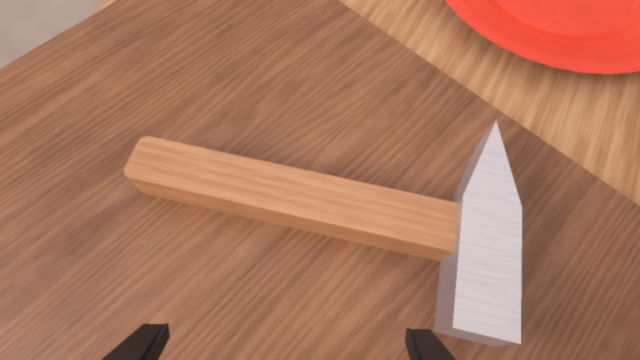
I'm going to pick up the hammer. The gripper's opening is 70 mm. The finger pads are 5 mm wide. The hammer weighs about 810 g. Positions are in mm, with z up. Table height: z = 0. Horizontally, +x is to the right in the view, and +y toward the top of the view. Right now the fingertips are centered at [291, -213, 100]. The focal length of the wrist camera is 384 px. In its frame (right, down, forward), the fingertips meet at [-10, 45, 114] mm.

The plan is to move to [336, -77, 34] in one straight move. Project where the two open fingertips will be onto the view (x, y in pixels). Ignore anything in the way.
[317, 95] and [433, 97]

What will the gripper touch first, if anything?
Nothing

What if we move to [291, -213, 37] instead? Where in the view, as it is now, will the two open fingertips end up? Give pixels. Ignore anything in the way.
[217, 339] and [374, 342]

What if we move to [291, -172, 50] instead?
[221, 241] and [373, 244]
